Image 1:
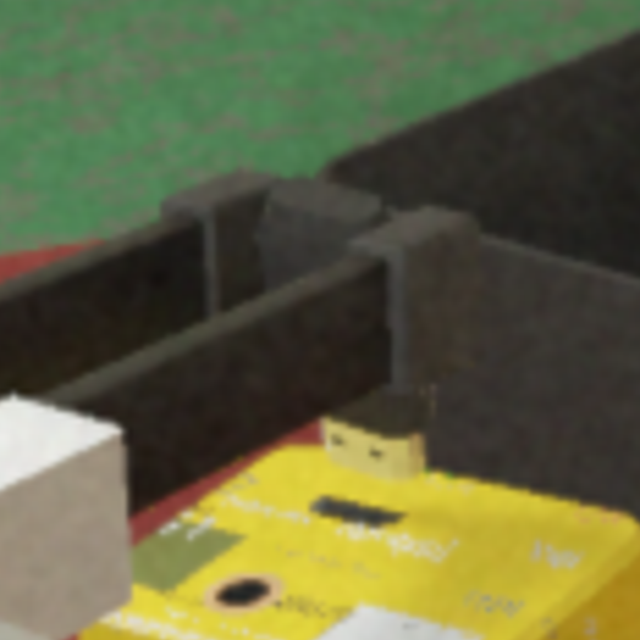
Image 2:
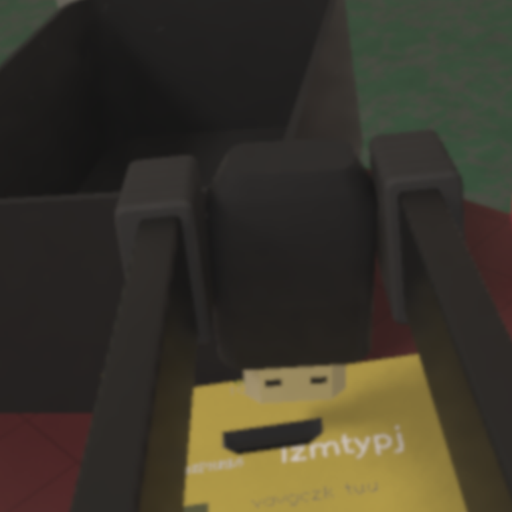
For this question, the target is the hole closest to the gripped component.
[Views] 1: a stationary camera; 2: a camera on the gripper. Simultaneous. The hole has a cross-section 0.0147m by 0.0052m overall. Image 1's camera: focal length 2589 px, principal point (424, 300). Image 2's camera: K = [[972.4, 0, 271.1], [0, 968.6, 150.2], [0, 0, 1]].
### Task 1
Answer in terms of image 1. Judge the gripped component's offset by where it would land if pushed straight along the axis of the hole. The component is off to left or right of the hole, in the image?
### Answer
Right
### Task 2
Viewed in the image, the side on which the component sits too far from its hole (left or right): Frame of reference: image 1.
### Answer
Right
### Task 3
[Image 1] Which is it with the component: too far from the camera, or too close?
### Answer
Too close to the camera, 3 mm.
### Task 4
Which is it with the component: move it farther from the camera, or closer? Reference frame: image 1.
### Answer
Move it farther from the camera, 3 mm.
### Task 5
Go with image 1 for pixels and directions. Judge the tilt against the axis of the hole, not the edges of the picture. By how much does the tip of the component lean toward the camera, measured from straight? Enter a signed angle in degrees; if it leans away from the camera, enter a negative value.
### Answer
-11.5°
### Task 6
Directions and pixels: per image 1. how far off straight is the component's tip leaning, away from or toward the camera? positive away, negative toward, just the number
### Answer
+11.5°
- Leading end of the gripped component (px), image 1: (371, 463)
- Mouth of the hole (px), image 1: (353, 512)
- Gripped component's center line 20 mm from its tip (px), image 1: (349, 337)
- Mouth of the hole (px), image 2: (272, 437)
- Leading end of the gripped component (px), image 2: (295, 389)
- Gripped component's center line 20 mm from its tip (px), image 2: (293, 285)
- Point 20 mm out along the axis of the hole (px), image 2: (249, 325)
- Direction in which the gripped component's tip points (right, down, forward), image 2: [0.03, 0.81, 0.58]
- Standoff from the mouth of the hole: 8 mm
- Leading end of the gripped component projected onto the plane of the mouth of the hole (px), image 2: (303, 433)
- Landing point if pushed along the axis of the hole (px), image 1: (379, 519)
